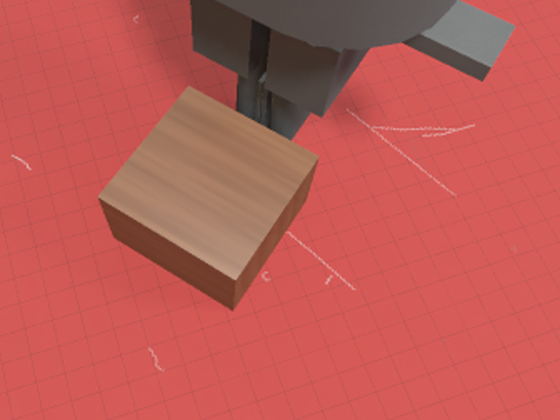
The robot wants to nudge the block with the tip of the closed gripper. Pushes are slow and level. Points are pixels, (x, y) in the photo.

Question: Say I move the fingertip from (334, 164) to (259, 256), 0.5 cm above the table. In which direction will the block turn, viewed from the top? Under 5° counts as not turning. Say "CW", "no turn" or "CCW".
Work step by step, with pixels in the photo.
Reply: In the photo, it goes mostly down.
The center of mass is at (211, 199). Projected to the push's height, it's at (211, 213).
The push's line passes right of the center of mass.
Pushing down, right of the center of mass, turns it clockwise.
Answer: CW
